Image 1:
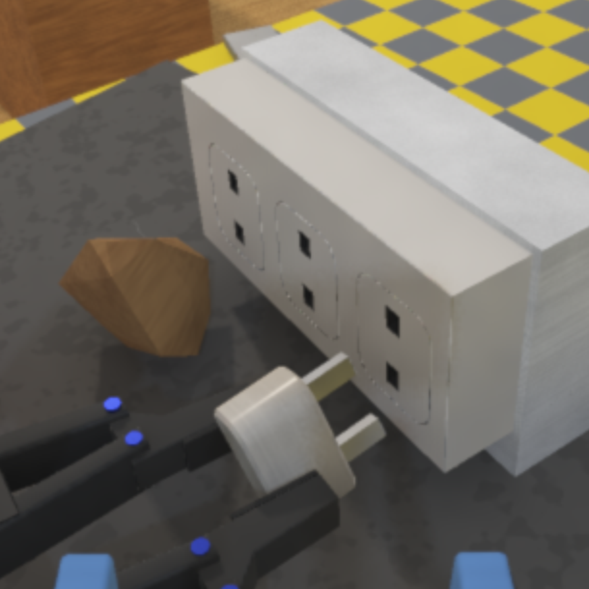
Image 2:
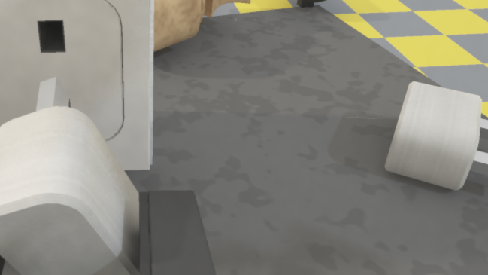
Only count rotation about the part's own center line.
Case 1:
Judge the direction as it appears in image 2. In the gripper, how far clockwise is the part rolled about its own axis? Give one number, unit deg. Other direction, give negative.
-21.7
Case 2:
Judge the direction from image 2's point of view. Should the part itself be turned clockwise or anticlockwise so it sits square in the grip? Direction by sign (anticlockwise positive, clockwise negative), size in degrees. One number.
-21.7
